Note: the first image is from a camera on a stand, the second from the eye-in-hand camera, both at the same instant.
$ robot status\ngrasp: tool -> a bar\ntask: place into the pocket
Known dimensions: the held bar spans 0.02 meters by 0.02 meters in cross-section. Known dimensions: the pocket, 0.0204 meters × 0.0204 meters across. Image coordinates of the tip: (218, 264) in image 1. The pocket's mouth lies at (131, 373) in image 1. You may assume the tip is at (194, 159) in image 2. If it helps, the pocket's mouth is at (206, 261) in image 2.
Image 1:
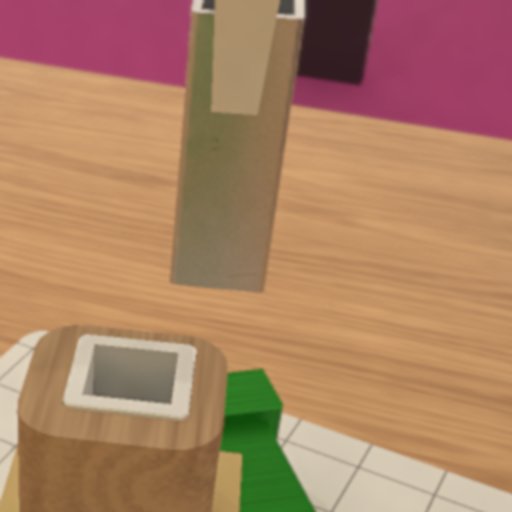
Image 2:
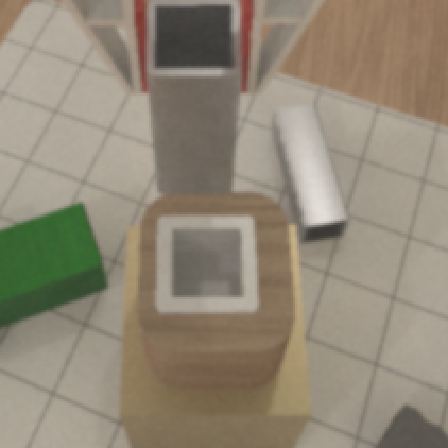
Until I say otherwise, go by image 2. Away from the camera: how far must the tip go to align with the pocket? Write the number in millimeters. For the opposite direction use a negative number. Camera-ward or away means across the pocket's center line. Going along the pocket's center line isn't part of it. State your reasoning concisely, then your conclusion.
Image 2: tip at (194, 159), pocket at (206, 261)
Image 1: tip at (218, 264), pocket at (131, 373)
Let g be the gap along the axis, d the offset away from image 2's camera, and s the offset to the right in image 2
s ≈ -3.6 mm
In image 2 it looks 26.3 mm out along the axis: 0.35 g + 0.94 d + 0.02 s = 26.3
In image 1 it looks 24.7 mm out along the axis: 0.8 g - 0.06 d - 0.59 s = 24.7
Solving: g = 29.5 mm, d = 17.1 mm
Answer: -17.1
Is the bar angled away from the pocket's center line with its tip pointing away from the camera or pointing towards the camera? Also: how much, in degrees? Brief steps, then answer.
If it were straight, the bar would be seen about 27° from end-on
It's seen about 27° from end-on
Its tail end leans 27 - 27 = 0°
Answer: 0 degrees
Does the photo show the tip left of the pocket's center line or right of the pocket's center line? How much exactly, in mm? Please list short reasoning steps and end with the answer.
Tip at (194, 159), pocket at (206, 261)
Gap along the axis ≈ 29.3 mm
Pushed straight in, it lands at (194, 205)
Its miss has a component of 12.4 px left
Scale that way ≈ 3.44 px/mm
Offset = 12.4 / 3.44 = 3.6 mm
Answer: 3.6 mm left
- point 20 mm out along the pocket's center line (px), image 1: (135, 301)
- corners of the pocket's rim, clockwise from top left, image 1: (94, 343), (178, 352), (171, 404), (81, 394)
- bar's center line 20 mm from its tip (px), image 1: (228, 180)
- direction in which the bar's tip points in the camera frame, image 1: [-0.01, 0.79, 0.61]
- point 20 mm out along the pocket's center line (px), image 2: (207, 234)
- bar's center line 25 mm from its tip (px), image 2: (194, 112)
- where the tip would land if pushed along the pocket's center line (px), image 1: (206, 372)
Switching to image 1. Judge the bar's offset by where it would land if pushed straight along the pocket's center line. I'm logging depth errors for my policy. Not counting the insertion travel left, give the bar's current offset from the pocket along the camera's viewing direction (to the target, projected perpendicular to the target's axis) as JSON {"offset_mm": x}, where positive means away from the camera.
{"offset_mm": 2.7}
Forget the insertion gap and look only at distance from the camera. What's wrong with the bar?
Too far from the camera.
